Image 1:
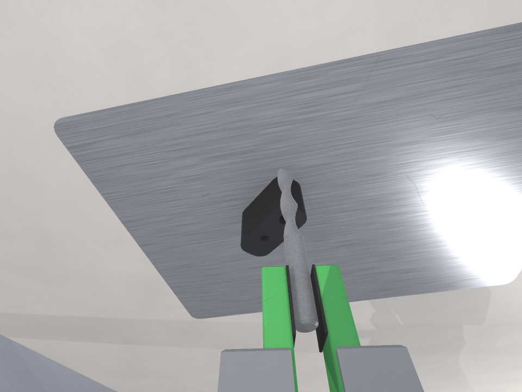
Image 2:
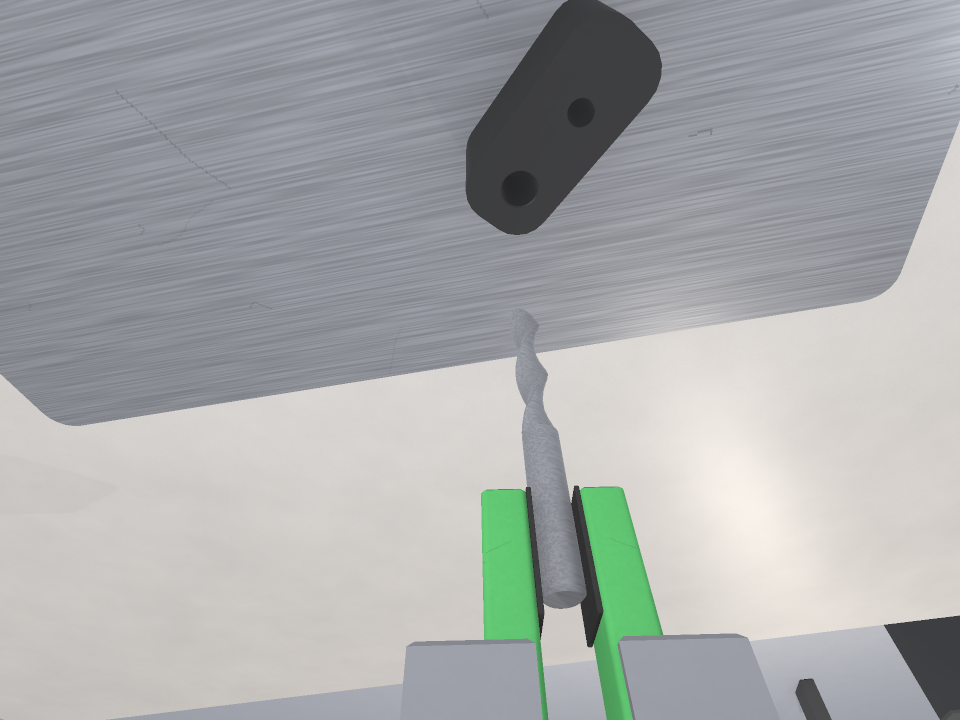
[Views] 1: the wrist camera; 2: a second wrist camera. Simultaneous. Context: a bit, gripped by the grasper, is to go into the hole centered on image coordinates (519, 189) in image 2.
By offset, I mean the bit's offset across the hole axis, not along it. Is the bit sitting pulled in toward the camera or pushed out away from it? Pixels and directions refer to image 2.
Pushed out away from the camera, 36 mm.
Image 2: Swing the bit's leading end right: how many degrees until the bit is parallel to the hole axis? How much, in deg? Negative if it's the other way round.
0
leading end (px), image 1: [284, 173]
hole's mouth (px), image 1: [285, 219]
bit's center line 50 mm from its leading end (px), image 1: [295, 248]
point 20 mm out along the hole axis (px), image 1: [288, 245]
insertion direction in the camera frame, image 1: [-0.02, -0.64, 0.76]
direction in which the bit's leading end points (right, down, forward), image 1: [-0.02, -0.64, 0.76]
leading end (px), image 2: [523, 316]
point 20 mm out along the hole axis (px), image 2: [526, 226]
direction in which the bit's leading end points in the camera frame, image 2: [-0.02, -0.64, 0.76]
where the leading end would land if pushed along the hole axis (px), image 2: [522, 312]
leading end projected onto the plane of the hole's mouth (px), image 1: [284, 171]
